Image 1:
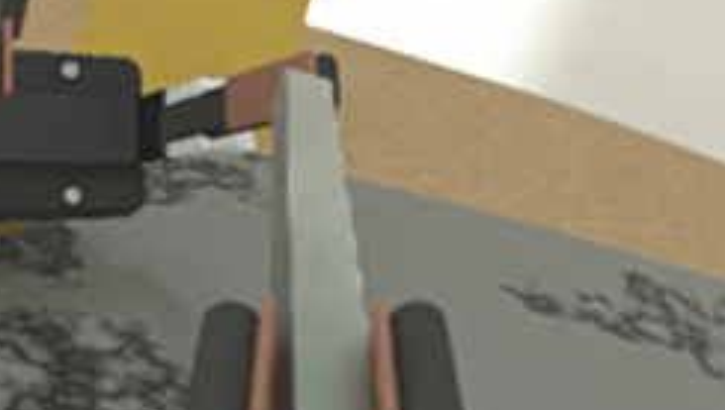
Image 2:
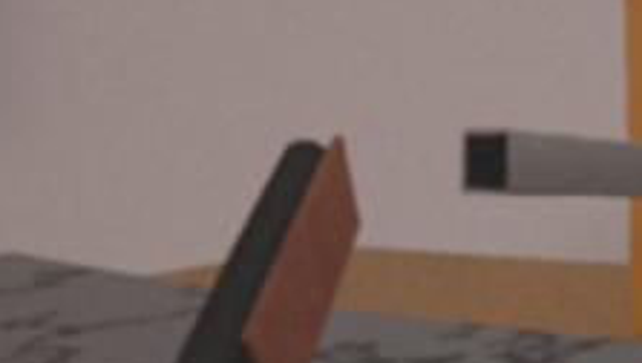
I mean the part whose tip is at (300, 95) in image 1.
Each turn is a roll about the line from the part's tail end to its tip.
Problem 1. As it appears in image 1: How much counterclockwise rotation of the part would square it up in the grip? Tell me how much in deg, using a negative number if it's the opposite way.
19
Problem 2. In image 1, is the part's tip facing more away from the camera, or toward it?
Away
